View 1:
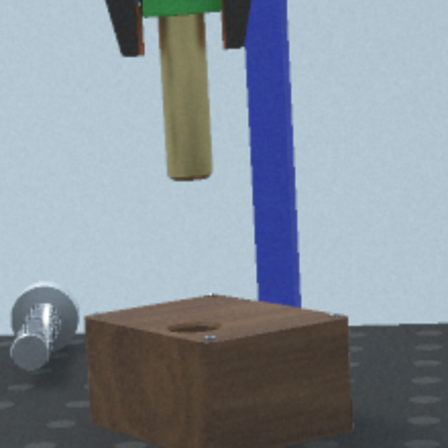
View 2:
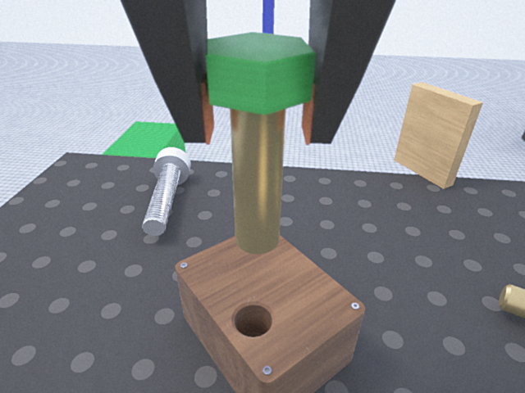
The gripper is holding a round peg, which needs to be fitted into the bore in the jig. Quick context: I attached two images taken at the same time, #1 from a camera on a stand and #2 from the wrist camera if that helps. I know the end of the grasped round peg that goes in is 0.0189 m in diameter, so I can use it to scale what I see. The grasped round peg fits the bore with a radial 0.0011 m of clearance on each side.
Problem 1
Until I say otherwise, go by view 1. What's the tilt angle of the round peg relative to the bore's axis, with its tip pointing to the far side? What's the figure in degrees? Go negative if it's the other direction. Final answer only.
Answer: 2
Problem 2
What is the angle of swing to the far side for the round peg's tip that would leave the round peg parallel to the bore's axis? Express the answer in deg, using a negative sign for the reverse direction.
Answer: -2
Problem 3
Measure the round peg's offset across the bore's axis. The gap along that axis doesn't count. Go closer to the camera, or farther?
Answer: Farther.
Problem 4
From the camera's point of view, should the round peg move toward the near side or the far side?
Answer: Toward the far side.
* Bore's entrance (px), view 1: x=194, y=327
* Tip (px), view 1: x=190, y=178
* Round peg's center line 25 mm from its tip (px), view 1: x=186, y=117
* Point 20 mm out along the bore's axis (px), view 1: x=191, y=280
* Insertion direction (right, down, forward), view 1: [0.08, 0.98, 0.16]
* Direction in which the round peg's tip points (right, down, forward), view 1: [0.08, 0.98, 0.19]
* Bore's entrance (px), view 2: x=253, y=318
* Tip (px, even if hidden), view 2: x=257, y=241
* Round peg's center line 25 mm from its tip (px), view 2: x=257, y=195
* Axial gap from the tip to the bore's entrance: 63.3 mm
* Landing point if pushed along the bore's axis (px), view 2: x=257, y=330
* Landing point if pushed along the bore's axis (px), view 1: x=199, y=330
